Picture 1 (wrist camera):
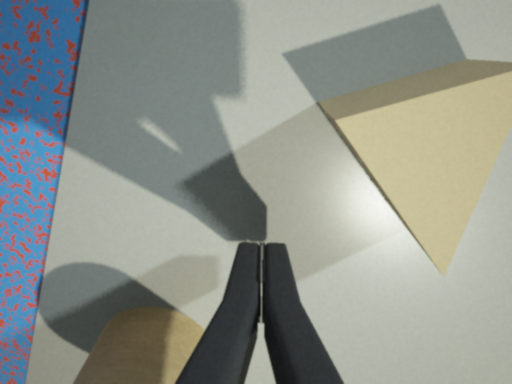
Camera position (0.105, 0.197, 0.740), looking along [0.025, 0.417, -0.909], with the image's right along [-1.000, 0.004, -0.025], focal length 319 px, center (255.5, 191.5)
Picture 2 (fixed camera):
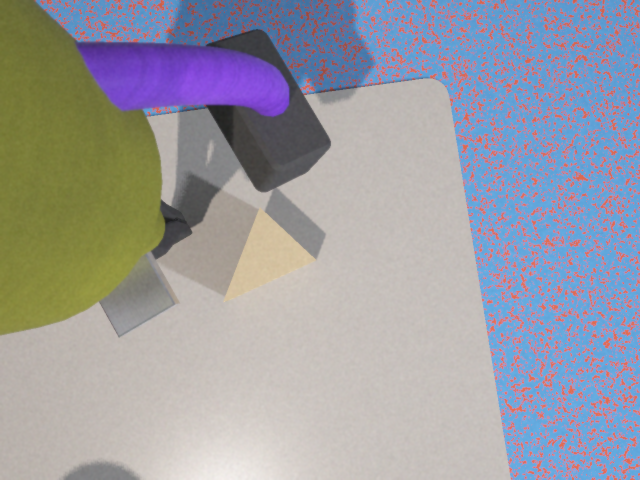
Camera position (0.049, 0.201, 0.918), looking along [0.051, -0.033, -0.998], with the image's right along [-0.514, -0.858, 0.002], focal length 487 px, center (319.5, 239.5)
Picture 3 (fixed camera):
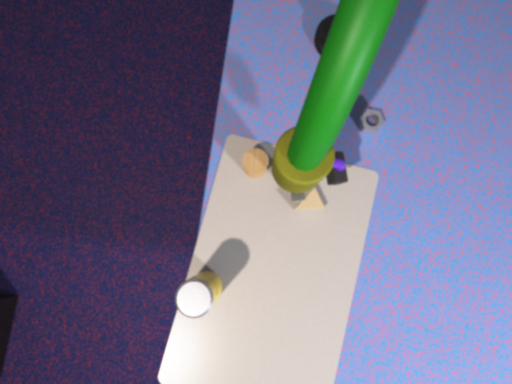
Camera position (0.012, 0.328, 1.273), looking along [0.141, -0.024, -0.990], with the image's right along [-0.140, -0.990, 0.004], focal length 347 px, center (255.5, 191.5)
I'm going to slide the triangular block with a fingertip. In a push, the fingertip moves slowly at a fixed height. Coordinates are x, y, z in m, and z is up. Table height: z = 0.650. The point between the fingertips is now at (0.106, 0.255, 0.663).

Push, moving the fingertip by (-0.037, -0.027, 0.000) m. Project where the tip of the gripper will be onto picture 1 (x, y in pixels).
(406, 179)

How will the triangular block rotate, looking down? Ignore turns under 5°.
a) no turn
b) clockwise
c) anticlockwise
c

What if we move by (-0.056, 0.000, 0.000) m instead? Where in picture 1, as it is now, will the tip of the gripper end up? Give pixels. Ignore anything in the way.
(454, 265)

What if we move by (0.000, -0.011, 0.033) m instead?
(260, 322)

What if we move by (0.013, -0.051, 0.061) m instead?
(17, 182)
